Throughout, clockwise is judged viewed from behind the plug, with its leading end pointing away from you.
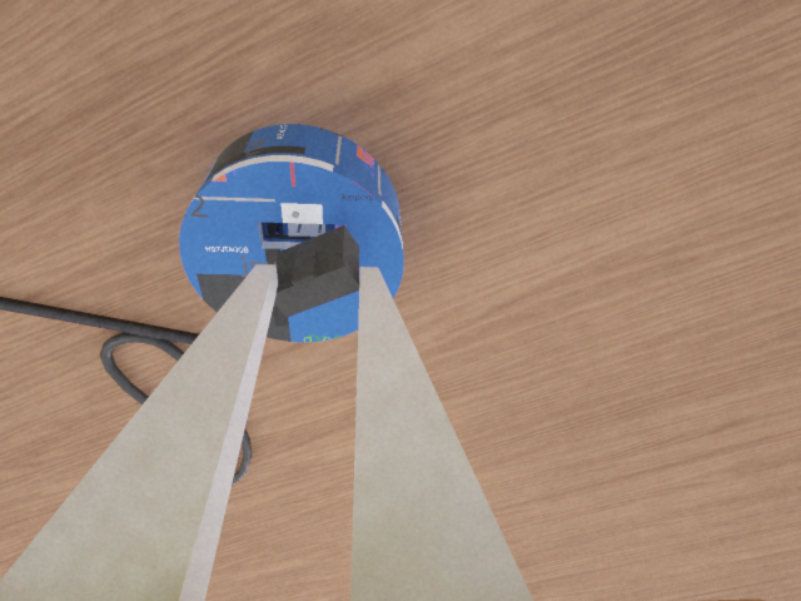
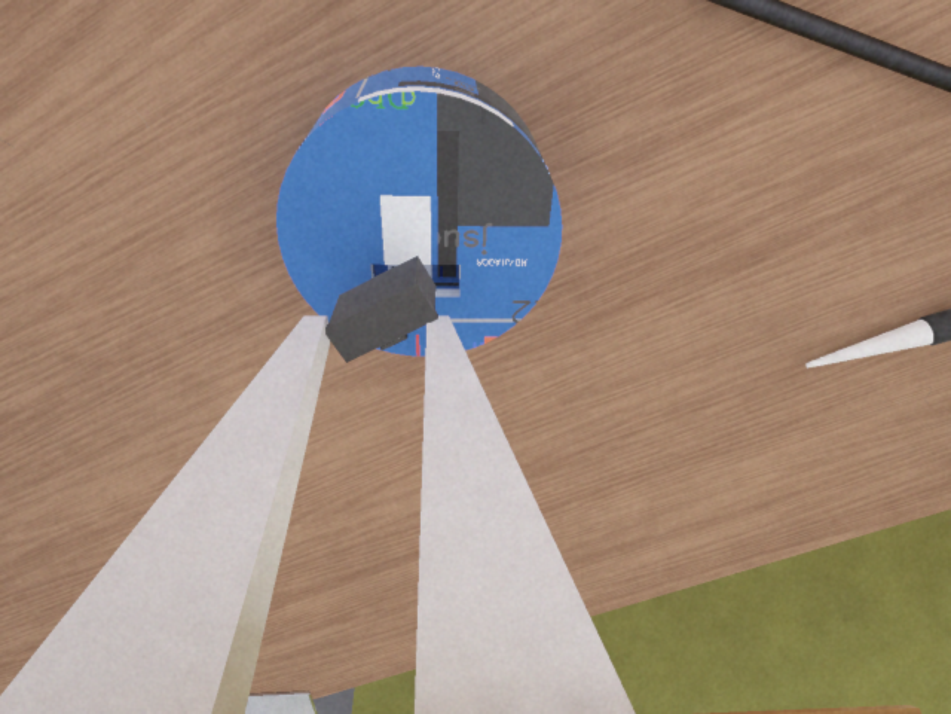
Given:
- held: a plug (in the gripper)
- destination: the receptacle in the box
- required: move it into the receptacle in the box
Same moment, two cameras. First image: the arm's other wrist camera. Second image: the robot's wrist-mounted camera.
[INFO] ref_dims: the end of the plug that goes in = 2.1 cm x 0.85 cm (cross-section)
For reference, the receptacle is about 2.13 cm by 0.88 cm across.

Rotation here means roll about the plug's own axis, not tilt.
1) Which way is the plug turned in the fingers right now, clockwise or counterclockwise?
Counterclockwise
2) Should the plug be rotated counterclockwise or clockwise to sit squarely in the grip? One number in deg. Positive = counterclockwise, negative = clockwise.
-28
